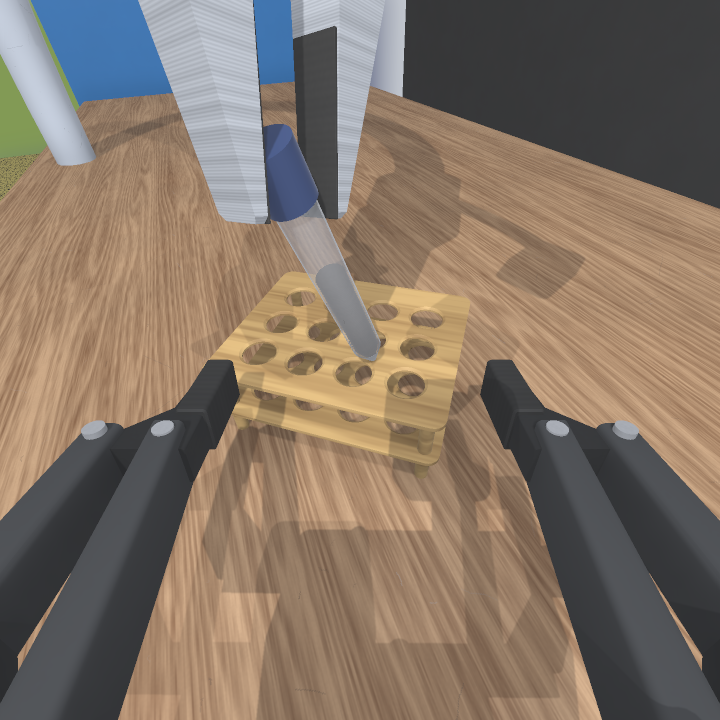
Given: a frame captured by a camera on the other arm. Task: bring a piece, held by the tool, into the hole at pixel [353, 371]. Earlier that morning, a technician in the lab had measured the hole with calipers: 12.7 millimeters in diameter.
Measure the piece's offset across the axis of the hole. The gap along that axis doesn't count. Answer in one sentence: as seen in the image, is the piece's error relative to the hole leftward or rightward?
Its error is rightward.
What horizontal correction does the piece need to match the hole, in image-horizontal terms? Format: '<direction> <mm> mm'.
left 7.0 mm
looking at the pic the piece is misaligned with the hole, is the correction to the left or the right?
to the left
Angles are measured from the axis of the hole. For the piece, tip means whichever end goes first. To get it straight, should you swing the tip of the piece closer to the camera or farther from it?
closer
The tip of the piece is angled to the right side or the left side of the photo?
It is angled to the right side.
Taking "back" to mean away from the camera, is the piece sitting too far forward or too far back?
too far back
